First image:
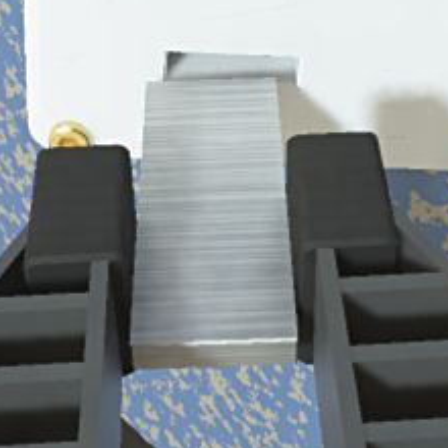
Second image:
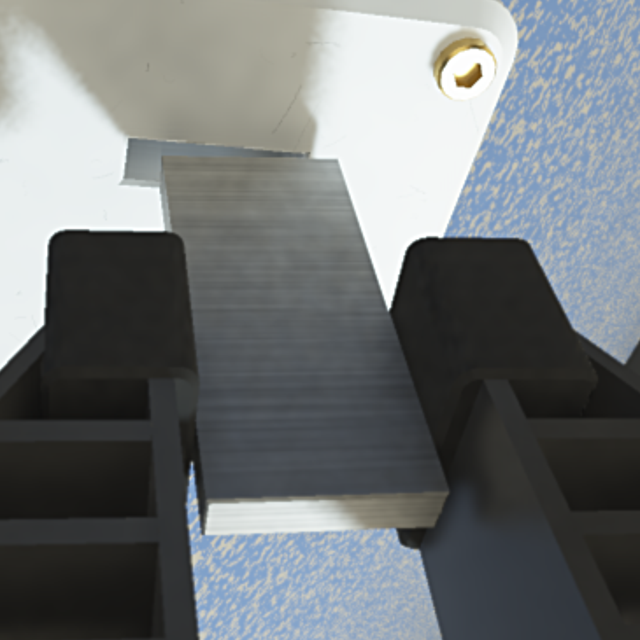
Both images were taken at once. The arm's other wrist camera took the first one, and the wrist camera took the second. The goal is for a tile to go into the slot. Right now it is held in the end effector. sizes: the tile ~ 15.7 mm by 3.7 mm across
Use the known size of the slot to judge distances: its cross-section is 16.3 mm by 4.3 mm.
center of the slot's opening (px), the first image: (233, 69)
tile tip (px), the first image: (211, 90)
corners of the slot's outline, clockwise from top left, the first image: (167, 53), (300, 59), (296, 85), (166, 79)
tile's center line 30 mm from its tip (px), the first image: (213, 288)
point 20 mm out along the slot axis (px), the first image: (234, 193)
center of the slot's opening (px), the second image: (214, 168)
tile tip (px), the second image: (248, 173)
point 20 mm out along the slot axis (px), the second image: (246, 309)
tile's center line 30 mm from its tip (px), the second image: (304, 424)
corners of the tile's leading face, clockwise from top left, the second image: (161, 154), (337, 157), (330, 191), (159, 189)
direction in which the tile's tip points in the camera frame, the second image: [-0.11, -0.73, 0.68]
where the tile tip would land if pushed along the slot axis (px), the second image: (244, 158)
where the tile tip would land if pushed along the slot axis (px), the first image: (211, 76)
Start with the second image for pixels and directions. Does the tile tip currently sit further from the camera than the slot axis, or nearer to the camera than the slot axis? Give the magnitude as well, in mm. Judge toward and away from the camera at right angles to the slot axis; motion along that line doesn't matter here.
nearer, 0.2 mm
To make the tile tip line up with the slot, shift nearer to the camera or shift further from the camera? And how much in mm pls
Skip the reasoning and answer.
further, 0.2 mm
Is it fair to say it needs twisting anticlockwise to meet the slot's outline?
No
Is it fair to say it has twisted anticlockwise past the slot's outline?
Yes
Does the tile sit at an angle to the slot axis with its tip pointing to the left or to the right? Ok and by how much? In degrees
right, 1°
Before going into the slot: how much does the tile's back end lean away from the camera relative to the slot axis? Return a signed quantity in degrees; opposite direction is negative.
2
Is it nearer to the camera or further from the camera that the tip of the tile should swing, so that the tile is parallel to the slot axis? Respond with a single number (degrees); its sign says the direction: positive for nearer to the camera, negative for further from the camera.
-2
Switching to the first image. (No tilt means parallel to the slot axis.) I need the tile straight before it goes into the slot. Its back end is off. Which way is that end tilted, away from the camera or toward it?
Toward the camera.
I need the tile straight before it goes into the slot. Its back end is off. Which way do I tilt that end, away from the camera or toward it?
Away from the camera.
